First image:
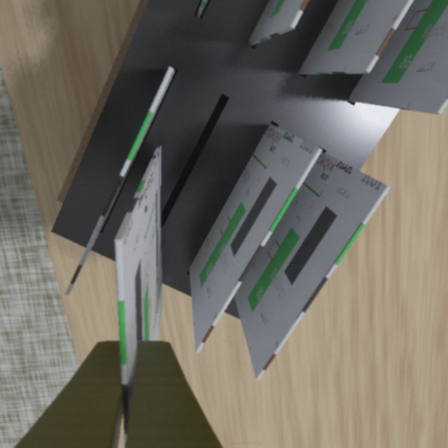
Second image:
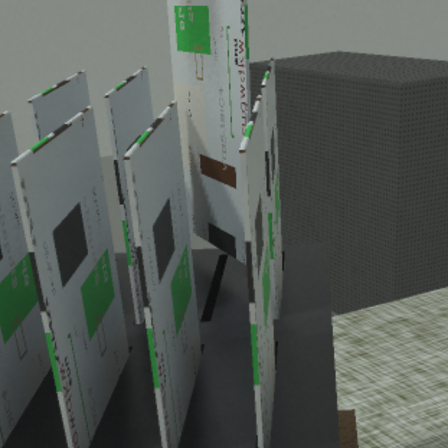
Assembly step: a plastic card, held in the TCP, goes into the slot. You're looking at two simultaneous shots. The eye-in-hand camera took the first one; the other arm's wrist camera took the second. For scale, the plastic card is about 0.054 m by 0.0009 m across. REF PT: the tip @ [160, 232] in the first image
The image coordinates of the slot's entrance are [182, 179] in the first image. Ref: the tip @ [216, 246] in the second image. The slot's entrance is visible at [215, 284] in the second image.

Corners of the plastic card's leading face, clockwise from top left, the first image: [158, 149], [161, 149], [162, 304], [159, 304]
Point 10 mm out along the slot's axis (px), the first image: [183, 186]
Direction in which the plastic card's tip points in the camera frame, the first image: [0.05, -0.40, 0.92]
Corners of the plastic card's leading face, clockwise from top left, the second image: [185, 228], [188, 228], [253, 267], [250, 268]
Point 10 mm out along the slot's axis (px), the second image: [212, 248]
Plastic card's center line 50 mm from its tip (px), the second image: [205, 48]
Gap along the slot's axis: 5.5 mm
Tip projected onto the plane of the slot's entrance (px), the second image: [218, 265]
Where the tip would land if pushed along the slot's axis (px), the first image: [160, 227]
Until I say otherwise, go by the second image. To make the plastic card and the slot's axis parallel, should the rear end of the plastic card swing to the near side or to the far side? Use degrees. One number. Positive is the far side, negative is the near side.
-2
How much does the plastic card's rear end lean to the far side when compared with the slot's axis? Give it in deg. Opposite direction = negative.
2
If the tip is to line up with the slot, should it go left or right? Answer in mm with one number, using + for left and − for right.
1.3
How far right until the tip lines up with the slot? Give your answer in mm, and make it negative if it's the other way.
-1.3
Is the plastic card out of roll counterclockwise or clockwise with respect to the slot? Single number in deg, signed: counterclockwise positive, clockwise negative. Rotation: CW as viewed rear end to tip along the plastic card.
27
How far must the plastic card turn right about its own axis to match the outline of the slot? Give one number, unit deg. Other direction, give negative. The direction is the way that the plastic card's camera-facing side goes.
-27
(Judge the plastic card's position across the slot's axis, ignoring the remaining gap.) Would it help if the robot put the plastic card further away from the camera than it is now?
No
